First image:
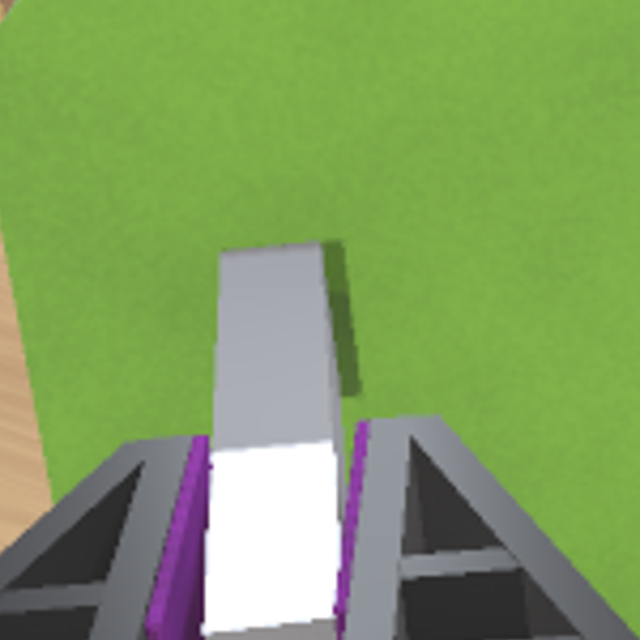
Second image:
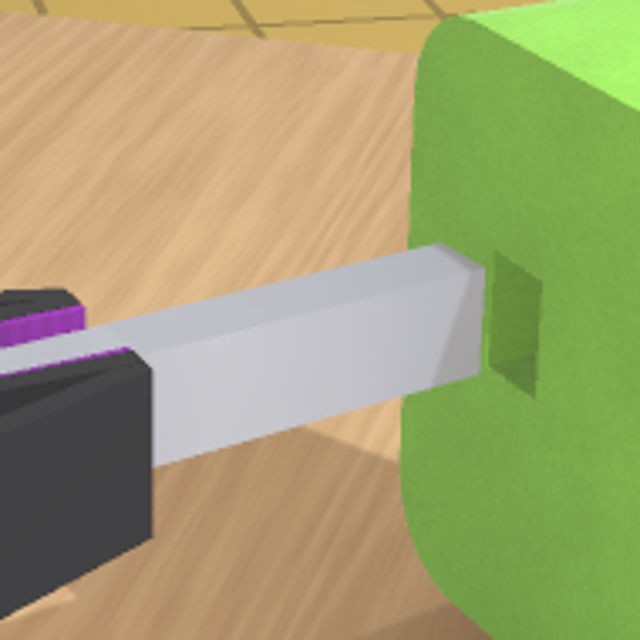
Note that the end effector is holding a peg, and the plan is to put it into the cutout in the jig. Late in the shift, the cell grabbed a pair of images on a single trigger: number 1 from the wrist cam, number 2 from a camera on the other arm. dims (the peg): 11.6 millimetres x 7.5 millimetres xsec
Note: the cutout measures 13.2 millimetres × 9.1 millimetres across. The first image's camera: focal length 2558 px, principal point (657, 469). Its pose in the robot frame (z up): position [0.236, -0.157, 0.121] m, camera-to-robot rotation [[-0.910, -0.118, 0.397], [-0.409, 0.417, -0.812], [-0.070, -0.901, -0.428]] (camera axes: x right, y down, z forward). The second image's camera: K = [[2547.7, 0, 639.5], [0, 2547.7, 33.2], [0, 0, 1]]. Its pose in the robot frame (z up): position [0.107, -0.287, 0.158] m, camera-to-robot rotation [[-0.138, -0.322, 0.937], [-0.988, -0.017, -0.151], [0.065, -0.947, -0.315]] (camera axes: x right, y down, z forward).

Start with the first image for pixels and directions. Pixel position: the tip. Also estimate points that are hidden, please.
(280, 317)

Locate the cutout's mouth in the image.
(294, 324)

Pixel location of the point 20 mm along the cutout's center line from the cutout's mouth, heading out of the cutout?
(273, 428)

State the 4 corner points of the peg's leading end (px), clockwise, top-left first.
(220, 251), (320, 240), (339, 381), (242, 393)

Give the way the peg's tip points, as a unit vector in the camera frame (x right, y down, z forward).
[-0.14, -0.40, 0.90]

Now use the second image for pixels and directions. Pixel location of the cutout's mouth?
(513, 325)

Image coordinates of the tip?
(459, 308)

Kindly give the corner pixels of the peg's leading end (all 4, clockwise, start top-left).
(440, 242), (485, 268), (478, 374), (435, 346)

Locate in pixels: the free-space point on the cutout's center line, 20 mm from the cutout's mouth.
(341, 365)

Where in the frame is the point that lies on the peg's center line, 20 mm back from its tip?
(291, 352)

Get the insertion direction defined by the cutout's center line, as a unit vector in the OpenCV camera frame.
[0.82, -0.13, 0.56]

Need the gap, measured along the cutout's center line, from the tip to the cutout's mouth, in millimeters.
6.5

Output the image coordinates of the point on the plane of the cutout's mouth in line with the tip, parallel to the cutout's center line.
(514, 295)

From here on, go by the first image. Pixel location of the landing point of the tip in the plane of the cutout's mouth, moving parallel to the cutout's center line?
(287, 286)

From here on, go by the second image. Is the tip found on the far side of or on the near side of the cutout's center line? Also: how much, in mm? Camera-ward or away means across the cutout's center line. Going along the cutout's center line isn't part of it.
1.5 mm to the near side

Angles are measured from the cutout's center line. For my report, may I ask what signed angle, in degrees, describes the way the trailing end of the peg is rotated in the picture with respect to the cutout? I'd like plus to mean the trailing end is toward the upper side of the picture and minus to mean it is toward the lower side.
-2°

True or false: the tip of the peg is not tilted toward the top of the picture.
False

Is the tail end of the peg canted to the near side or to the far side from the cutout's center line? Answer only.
Near side

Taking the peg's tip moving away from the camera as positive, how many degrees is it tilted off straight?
5°

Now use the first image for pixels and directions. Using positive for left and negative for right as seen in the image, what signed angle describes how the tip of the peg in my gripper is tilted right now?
4°

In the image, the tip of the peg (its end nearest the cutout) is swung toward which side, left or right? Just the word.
left

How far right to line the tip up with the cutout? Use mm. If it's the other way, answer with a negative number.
+1.1

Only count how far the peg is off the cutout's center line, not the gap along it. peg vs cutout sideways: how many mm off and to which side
1.1 mm, left
